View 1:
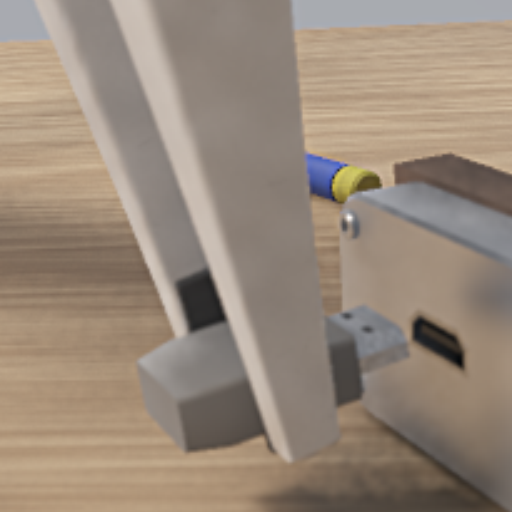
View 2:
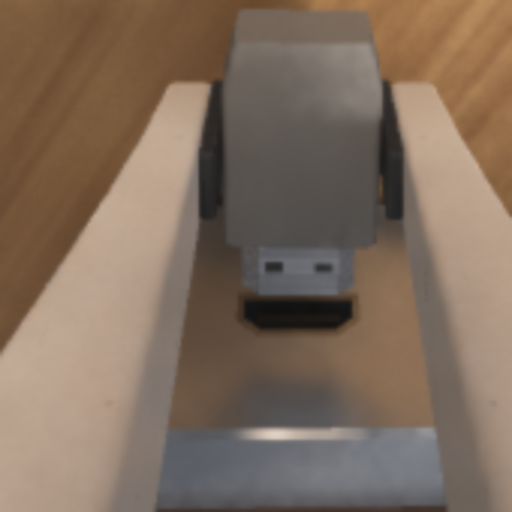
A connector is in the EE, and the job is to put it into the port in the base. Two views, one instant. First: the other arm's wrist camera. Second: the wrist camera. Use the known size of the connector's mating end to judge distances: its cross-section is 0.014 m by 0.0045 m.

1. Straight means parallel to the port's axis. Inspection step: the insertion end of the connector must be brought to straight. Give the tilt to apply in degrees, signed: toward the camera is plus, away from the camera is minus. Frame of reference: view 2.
-6°
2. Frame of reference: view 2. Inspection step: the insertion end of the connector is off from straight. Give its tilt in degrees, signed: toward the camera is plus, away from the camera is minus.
6°
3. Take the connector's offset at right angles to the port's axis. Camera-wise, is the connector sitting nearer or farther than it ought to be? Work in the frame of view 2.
nearer
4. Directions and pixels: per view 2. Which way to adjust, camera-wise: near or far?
Far.
